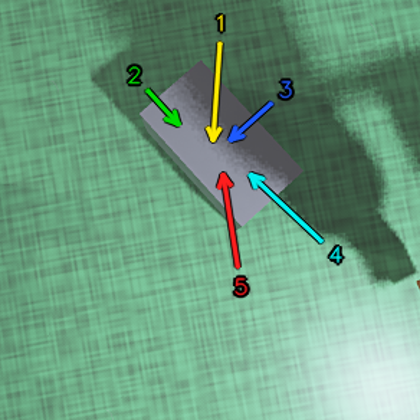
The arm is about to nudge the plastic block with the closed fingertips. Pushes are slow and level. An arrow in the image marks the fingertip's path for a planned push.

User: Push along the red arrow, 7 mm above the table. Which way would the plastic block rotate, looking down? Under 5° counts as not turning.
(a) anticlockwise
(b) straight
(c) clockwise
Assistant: a
